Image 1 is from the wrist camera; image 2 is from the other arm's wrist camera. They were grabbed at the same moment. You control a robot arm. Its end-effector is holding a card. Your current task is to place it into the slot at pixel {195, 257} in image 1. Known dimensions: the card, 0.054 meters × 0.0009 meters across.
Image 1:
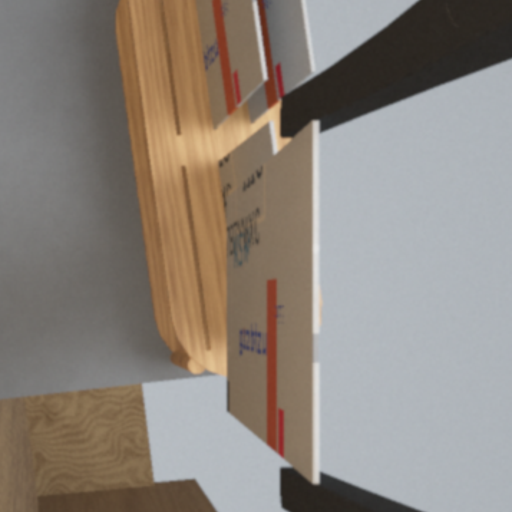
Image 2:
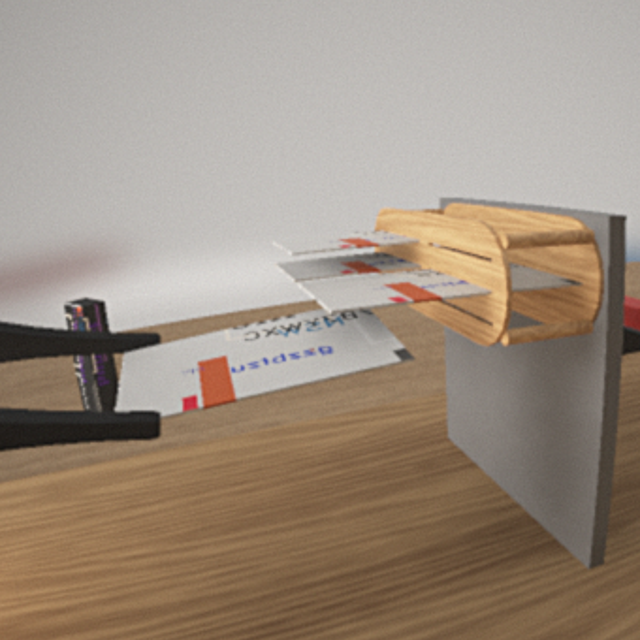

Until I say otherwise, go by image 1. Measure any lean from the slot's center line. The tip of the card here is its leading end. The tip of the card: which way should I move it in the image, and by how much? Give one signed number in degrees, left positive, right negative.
5°
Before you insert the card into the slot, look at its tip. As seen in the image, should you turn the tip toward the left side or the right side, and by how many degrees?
The left side, 5 degrees
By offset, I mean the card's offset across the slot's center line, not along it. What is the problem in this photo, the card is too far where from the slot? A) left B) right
B
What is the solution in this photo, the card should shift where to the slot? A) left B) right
A
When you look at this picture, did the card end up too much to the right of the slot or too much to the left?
right
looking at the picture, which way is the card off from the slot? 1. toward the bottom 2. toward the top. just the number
1
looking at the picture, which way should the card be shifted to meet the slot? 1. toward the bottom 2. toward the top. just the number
2
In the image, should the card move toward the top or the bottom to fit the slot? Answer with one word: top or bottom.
top
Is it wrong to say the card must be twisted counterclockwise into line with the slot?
No
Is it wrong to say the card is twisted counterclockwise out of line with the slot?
Yes
